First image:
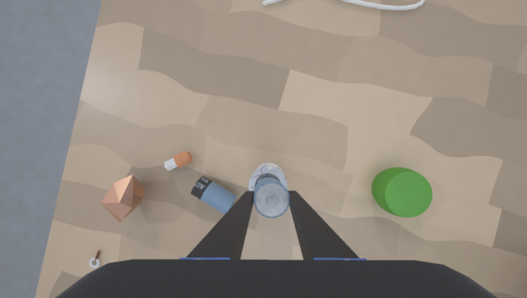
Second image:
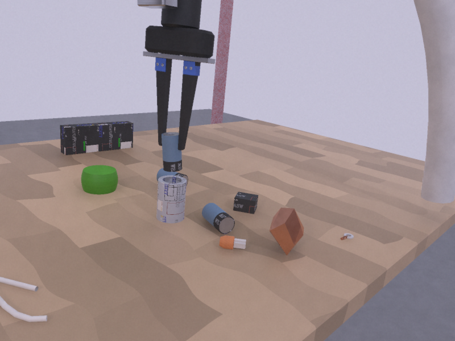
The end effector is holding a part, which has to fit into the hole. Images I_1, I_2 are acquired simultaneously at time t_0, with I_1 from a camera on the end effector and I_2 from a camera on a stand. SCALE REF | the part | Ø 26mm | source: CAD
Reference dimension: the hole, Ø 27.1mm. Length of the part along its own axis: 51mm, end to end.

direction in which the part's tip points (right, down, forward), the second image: [0.00, 0.95, 0.31]
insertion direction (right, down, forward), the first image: [0.04, -0.01, 1.00]
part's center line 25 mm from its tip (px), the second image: (172, 151)

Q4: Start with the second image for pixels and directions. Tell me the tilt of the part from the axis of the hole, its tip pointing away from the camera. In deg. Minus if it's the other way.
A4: 0
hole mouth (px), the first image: (267, 186)
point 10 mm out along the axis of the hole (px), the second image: (172, 173)
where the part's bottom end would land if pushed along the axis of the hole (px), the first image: (268, 186)
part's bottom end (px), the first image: (268, 189)
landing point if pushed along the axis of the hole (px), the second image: (172, 179)
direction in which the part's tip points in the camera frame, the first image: [-0.03, 0.04, 1.00]

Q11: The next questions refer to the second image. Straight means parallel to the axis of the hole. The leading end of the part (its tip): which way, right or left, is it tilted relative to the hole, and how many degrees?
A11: Right, 5°

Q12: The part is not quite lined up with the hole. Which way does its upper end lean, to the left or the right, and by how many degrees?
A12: To the left, 5°
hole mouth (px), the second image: (172, 179)
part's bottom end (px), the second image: (172, 169)

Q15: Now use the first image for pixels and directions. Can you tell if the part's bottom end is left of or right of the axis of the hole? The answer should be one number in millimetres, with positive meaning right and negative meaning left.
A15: 0.5
